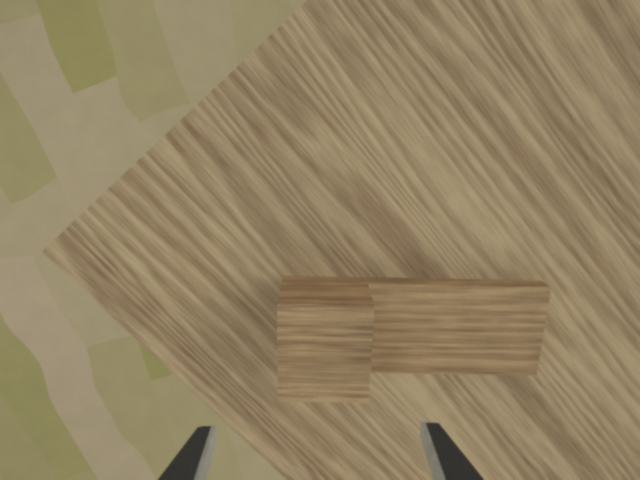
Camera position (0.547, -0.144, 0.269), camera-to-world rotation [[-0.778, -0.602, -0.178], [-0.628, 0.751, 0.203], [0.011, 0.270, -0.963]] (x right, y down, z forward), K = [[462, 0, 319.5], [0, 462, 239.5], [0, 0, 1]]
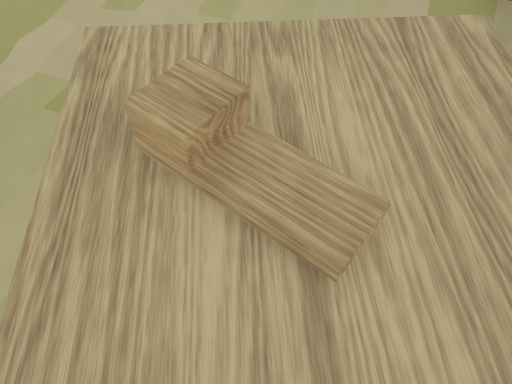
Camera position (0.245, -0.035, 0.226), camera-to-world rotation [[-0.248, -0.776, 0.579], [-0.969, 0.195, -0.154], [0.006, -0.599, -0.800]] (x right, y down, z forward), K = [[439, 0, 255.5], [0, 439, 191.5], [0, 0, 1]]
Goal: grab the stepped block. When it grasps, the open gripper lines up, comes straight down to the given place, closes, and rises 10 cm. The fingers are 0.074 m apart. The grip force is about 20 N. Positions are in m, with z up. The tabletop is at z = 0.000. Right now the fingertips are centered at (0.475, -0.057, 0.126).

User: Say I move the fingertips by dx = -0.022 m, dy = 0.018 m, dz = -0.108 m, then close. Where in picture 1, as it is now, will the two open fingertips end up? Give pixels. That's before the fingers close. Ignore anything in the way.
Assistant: (265, 351) and (387, 349)

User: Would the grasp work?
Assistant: Yes

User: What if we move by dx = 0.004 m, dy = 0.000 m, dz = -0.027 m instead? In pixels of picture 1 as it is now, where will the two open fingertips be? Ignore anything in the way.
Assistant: (222, 384) and (399, 381)

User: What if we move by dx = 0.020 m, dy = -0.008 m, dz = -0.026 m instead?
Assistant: (201, 350) and (383, 347)
